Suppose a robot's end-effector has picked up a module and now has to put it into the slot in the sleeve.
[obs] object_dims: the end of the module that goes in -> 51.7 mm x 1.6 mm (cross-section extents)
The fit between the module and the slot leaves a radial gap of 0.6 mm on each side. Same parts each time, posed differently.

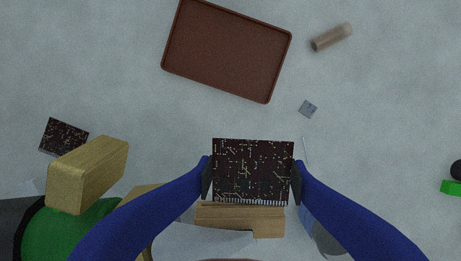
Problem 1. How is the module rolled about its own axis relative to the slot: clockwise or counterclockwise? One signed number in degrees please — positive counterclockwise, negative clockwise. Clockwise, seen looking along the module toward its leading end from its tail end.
-8
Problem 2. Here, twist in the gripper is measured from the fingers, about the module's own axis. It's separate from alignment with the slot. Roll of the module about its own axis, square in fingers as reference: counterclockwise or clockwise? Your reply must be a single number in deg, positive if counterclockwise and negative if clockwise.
0
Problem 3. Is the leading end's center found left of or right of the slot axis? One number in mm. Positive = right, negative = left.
6.6
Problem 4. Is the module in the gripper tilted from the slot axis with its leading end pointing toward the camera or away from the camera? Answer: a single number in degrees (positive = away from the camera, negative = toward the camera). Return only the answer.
3

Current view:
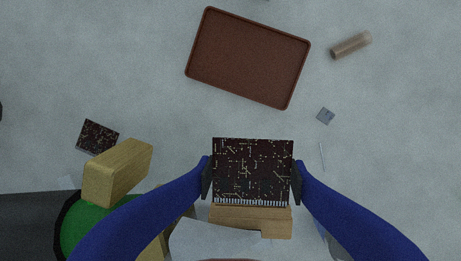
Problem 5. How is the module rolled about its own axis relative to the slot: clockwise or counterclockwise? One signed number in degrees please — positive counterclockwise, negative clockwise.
-2
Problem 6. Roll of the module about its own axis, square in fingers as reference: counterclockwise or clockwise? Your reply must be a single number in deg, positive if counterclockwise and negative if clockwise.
0
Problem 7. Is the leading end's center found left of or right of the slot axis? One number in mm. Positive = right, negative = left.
-0.4
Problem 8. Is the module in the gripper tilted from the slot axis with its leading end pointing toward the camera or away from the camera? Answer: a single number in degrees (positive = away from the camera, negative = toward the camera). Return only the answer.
0

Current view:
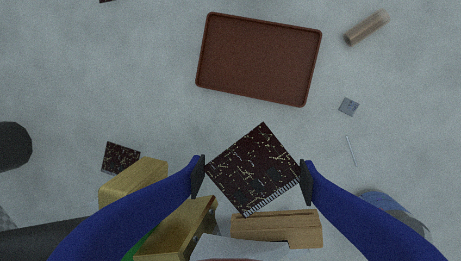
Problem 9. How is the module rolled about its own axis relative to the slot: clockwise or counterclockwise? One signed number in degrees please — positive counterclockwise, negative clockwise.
1
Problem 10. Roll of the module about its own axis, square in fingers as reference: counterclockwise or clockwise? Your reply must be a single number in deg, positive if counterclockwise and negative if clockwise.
-1
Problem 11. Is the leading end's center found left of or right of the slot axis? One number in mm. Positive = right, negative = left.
2.4
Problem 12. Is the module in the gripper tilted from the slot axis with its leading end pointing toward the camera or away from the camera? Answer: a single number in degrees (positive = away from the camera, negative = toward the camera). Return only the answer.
-1

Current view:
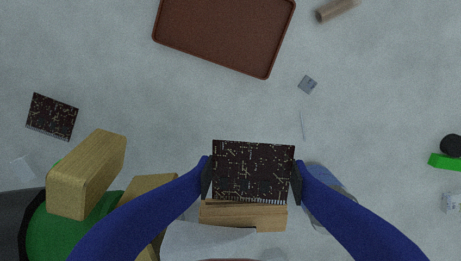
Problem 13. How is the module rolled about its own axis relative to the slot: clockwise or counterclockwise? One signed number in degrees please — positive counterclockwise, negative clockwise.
-10
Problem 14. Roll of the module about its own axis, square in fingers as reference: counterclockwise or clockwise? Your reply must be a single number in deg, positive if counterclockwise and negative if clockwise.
0
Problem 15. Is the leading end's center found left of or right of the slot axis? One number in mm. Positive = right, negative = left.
3.4
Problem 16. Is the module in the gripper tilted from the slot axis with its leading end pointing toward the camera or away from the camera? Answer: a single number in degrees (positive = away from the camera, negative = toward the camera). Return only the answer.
0

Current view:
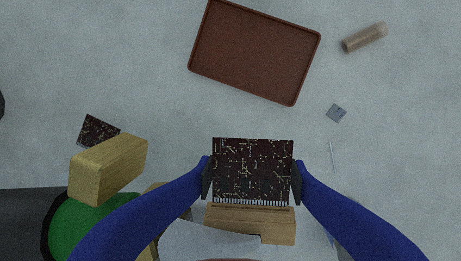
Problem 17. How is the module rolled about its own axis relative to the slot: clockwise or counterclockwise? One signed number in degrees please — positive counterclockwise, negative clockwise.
0
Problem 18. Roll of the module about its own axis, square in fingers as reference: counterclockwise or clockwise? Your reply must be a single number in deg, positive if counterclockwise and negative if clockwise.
0
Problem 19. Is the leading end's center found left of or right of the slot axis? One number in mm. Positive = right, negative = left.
0.0
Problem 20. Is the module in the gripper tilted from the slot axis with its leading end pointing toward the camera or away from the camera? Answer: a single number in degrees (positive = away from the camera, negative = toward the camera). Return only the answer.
0

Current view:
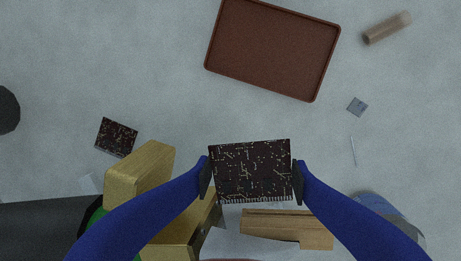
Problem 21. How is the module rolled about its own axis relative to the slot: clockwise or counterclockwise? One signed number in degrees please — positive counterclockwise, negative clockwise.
0
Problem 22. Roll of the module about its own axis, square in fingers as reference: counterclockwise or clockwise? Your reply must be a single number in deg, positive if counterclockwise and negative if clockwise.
1
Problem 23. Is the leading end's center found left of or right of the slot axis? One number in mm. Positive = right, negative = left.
-21.2
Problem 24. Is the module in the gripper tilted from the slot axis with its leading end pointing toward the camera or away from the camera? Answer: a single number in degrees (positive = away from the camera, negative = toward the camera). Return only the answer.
7

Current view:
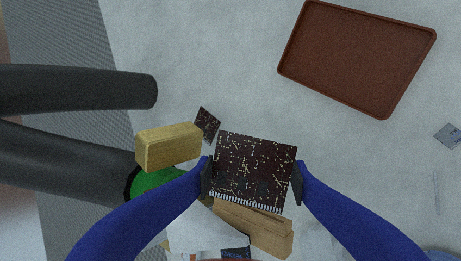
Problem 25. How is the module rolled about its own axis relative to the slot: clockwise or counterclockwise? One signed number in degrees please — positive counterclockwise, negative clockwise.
28
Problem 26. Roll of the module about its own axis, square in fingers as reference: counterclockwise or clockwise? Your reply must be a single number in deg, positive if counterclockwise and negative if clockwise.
-6
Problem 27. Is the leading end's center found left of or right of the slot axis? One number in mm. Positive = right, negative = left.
-4.7
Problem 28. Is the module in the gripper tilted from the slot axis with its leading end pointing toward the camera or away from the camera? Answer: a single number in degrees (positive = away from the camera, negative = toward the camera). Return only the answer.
-6

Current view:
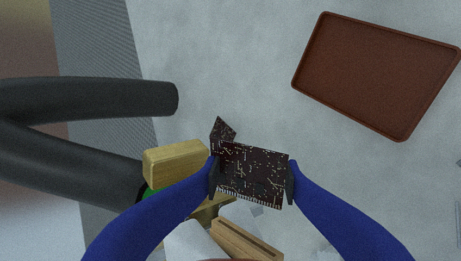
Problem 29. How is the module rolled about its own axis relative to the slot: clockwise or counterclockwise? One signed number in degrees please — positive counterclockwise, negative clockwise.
22
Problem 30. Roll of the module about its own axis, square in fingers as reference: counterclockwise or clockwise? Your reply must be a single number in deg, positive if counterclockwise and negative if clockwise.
-18
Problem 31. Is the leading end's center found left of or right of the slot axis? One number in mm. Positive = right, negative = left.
0.3
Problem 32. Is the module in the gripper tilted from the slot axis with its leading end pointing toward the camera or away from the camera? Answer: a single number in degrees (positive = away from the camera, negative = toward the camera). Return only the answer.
16
